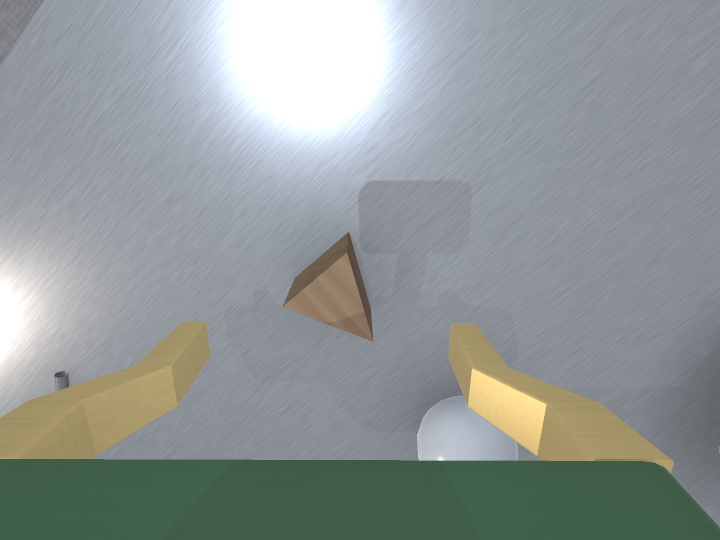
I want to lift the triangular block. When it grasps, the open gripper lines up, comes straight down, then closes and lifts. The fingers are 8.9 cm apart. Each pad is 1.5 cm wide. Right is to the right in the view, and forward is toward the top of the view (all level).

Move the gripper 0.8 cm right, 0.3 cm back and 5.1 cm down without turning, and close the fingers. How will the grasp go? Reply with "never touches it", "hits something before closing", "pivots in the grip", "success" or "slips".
success
